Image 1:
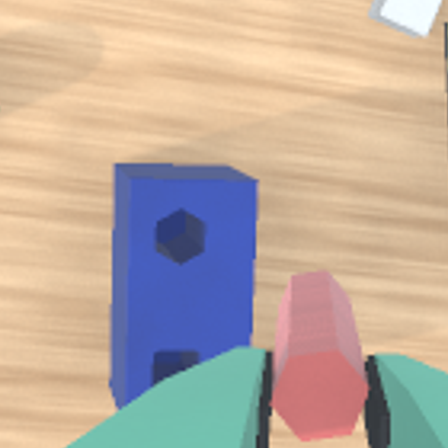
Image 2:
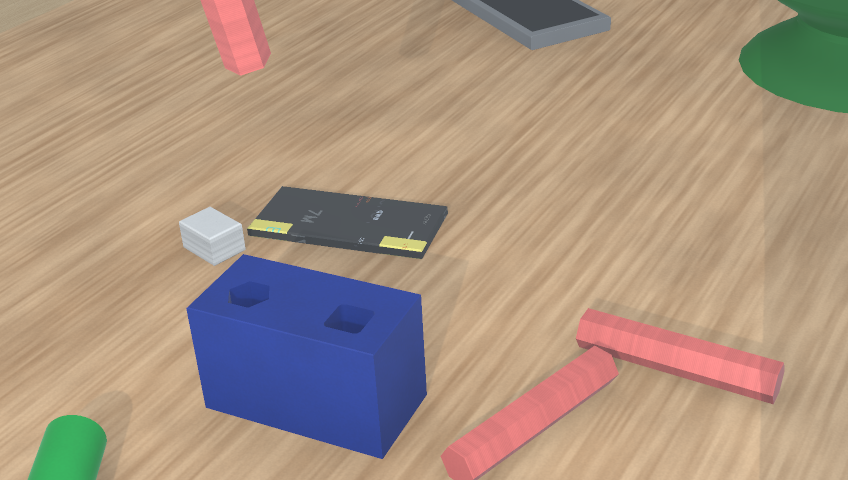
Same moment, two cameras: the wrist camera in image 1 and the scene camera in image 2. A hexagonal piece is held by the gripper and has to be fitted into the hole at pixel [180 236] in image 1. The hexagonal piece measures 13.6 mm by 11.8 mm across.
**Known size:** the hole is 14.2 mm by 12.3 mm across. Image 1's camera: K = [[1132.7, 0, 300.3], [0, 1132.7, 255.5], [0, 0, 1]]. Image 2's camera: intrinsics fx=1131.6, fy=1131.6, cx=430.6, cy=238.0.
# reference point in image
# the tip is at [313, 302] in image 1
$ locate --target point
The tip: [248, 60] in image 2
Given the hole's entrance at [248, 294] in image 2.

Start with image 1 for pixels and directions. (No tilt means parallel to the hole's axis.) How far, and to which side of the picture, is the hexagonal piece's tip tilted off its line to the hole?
14.5° to the right

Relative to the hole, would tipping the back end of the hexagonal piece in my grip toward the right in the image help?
Yes
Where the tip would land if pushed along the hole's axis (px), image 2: [277, 269]

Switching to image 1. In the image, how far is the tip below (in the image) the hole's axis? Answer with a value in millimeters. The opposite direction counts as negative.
+1.9

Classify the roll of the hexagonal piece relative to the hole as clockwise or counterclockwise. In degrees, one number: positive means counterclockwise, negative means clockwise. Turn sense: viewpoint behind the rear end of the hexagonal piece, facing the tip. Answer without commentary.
-18.7

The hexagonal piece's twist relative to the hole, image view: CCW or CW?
CW
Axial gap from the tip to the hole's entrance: 71.1 mm
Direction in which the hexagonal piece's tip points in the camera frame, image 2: [0.16, 0.69, 0.70]

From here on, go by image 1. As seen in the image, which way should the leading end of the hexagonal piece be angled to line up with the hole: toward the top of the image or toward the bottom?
top

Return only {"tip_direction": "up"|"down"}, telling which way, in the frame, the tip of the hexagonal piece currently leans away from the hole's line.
{"tip_direction": "down"}
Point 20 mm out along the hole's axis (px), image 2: [240, 239]
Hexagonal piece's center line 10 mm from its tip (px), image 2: [238, 31]
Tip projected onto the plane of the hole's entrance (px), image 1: [239, 242]
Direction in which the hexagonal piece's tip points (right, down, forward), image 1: [0.00, -0.15, 0.99]
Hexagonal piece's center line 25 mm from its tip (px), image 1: [315, 330]

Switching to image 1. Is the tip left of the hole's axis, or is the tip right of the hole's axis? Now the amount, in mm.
14.7 mm right

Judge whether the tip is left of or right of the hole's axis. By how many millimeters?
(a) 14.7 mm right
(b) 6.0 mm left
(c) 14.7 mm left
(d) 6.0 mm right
a

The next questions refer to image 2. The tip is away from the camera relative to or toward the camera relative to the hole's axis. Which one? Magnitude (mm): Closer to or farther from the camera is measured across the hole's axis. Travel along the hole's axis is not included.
11.2 mm away

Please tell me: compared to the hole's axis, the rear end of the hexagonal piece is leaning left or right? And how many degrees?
9.3° left

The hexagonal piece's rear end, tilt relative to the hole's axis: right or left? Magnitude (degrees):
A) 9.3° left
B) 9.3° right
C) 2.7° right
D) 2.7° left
A
